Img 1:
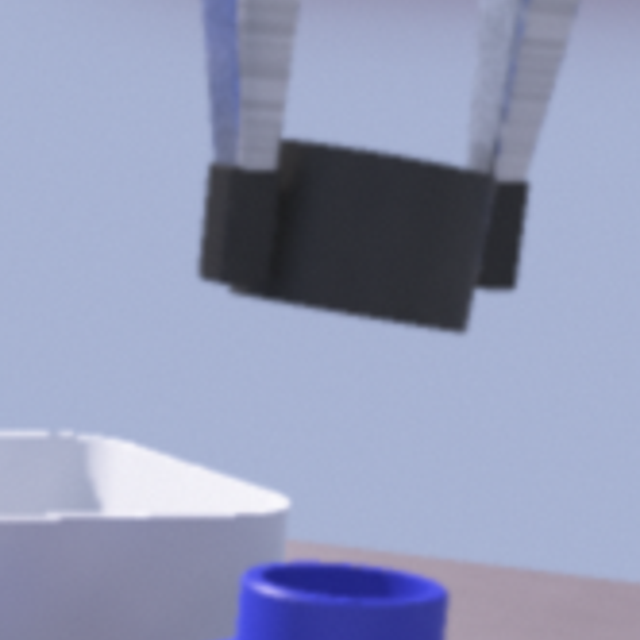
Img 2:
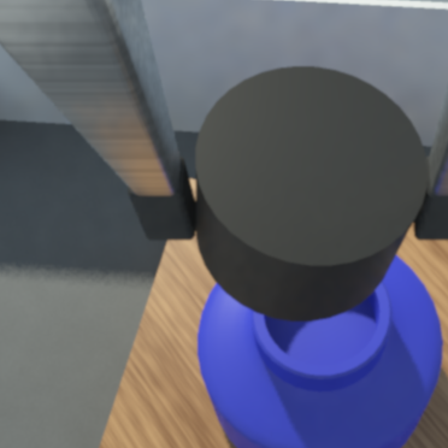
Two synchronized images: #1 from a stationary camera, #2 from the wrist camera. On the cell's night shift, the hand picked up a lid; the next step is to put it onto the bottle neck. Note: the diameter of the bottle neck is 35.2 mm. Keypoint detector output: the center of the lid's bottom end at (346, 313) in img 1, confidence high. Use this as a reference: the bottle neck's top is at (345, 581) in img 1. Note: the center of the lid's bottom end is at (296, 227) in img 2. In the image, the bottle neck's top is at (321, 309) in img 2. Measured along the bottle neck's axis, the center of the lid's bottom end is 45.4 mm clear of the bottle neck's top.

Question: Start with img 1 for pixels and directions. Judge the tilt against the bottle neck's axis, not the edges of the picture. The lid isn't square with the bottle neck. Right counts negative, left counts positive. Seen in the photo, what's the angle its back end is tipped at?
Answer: -6°
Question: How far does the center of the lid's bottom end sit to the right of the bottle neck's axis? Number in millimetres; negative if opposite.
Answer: -3.8
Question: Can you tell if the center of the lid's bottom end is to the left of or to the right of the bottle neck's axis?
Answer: Left
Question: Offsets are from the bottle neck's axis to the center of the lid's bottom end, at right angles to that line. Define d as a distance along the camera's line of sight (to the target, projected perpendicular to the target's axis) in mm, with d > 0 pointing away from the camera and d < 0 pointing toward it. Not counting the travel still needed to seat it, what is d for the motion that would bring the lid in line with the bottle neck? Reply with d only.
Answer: 4.5
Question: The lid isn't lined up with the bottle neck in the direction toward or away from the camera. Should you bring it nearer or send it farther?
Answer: Farther
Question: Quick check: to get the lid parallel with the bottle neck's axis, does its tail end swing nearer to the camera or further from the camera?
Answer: Nearer
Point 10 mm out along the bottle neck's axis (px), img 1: (350, 523)
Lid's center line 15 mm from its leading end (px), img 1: (363, 221)
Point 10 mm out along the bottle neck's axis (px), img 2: (322, 293)
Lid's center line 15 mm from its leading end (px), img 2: (305, 189)
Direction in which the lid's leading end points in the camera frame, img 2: [-0.12, 0.46, 0.88]
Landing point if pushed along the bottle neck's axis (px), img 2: (298, 313)
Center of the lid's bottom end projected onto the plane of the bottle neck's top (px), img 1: (322, 584)
